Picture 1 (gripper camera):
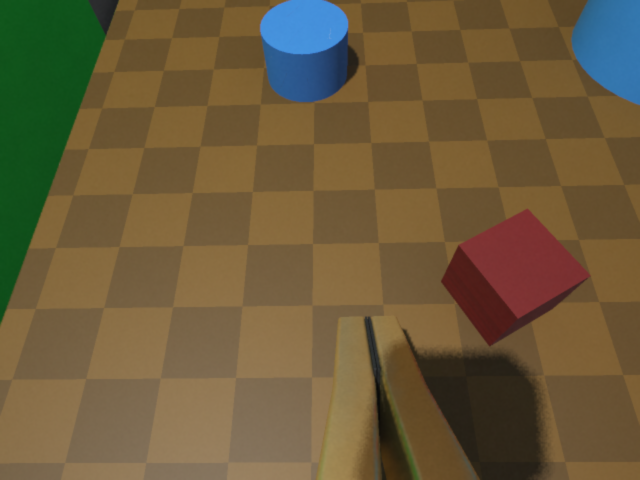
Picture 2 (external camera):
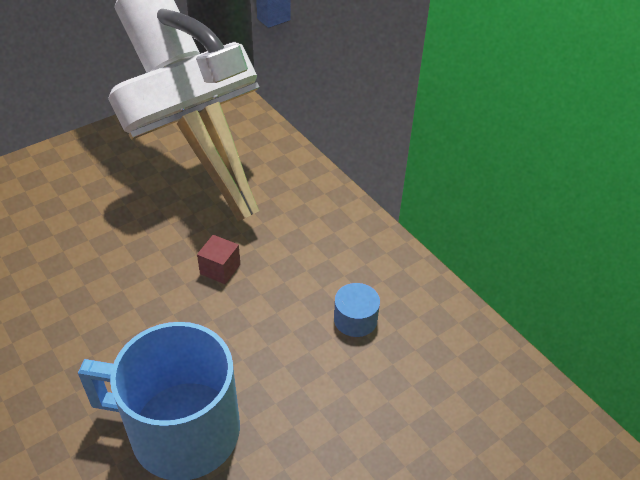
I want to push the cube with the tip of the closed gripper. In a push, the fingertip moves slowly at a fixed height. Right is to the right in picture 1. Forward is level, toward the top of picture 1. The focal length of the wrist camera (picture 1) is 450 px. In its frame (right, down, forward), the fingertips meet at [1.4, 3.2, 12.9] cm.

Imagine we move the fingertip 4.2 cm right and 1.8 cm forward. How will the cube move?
It slides, and turns counterclockwise by about 15° (seen from above).

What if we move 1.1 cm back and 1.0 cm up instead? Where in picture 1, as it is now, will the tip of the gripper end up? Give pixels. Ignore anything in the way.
[372, 383]

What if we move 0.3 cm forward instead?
[367, 339]

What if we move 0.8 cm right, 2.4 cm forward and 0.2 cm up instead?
[389, 271]

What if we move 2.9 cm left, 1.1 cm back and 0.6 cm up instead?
[262, 389]

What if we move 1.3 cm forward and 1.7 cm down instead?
[362, 327]
